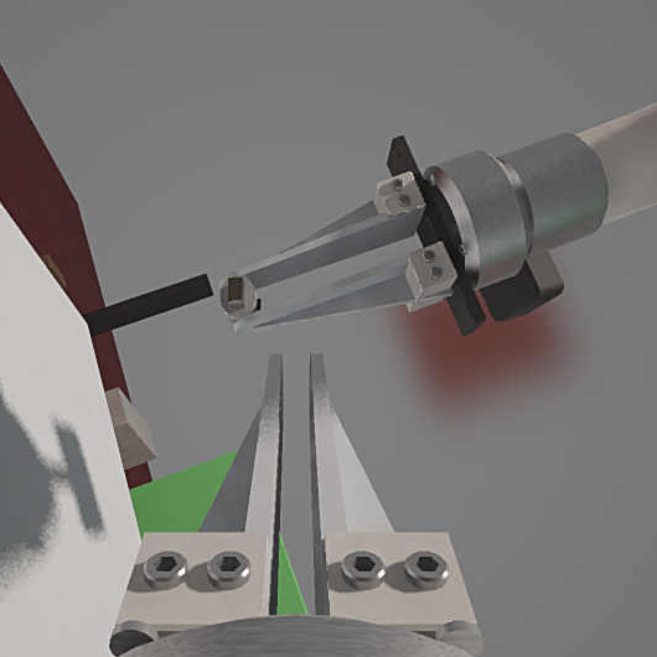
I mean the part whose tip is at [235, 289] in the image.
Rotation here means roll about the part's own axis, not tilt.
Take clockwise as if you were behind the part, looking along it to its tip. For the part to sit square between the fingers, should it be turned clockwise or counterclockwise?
Clockwise
